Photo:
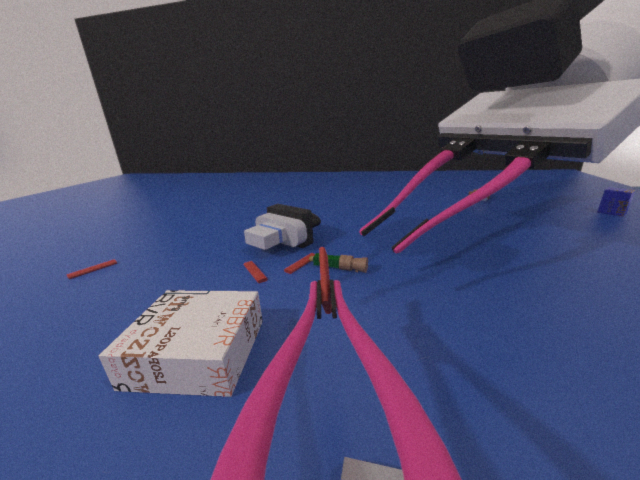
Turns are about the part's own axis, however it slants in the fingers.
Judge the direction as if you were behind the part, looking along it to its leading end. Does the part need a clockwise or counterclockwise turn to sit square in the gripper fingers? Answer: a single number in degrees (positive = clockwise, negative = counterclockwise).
+13.2
